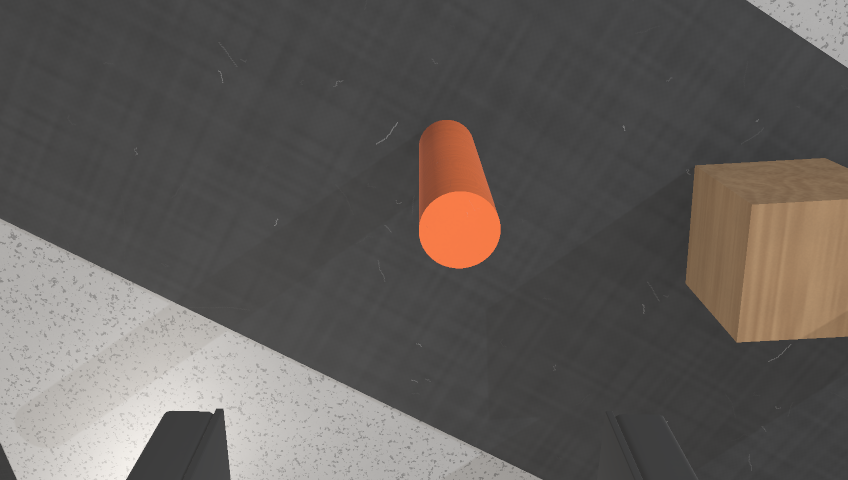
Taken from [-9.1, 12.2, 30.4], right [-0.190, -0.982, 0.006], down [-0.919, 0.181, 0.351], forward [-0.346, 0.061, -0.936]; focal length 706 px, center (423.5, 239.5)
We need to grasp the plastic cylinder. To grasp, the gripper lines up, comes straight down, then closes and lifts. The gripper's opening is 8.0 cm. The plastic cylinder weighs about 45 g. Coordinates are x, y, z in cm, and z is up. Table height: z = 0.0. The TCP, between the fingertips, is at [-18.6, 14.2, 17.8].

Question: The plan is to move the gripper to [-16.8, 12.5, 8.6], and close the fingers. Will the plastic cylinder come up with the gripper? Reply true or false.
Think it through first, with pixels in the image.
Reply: Open fingertips: [334, 221] and [578, 223]
Their height above the table: 8.6 cm
Way in: clear.
The fingers overlap it by 2.2 cm from their tips.
Width at the pads: 2.3 cm
Once gripped, the pads press on it head-on.
Weight: about 45 g
Center of mass: [451, 180], 0.4 cm horizontally from the middle of where it's gripped
The pads can hold that.
Answer: true
